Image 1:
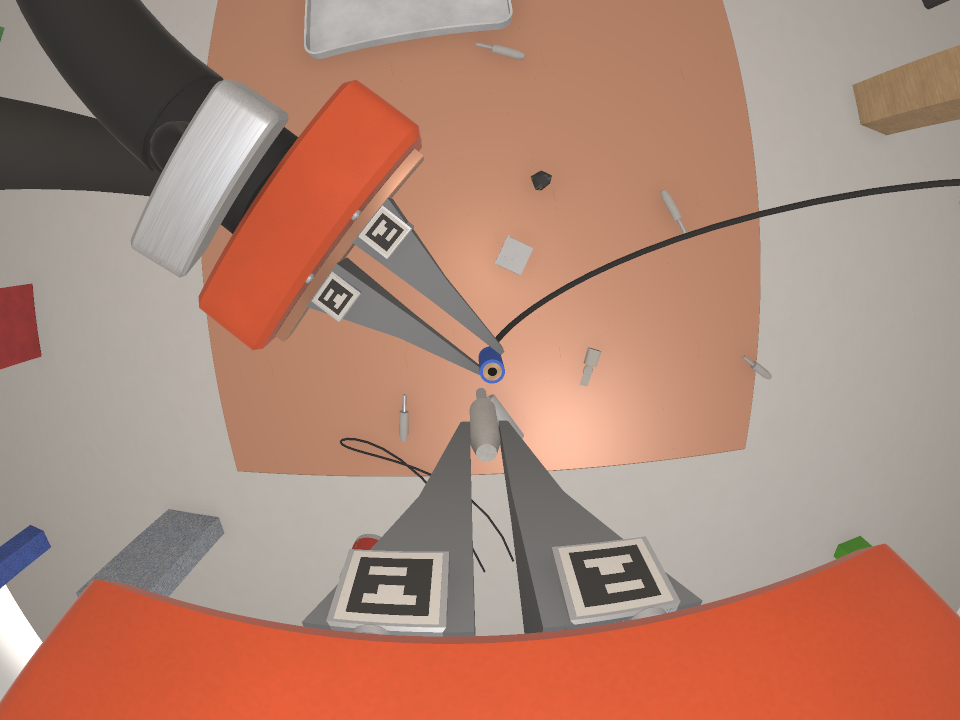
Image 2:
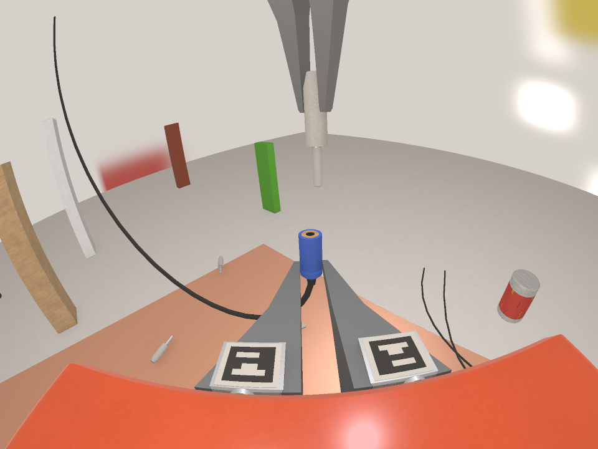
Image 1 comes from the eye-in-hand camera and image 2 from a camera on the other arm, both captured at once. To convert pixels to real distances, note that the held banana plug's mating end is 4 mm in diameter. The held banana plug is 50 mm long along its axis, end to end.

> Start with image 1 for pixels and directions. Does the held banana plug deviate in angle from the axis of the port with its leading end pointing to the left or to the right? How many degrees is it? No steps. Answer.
0°
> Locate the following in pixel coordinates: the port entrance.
(492, 371)
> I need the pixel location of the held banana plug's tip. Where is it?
(480, 391)
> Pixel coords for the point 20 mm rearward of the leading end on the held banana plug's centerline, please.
(482, 412)
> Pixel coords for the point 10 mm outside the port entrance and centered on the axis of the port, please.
(493, 378)
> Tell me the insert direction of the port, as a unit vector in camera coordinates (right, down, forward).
[-0.03, -0.29, 0.96]
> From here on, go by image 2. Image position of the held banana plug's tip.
(317, 186)
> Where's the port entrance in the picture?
(310, 234)
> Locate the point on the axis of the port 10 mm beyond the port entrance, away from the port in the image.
(309, 215)
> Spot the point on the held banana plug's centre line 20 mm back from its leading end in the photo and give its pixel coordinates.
(316, 140)
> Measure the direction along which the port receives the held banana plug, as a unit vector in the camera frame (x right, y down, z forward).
[0.05, 0.92, 0.40]
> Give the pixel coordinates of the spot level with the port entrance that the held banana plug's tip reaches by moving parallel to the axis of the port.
(319, 237)
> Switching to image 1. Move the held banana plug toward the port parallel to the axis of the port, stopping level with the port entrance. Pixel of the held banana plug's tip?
(479, 371)
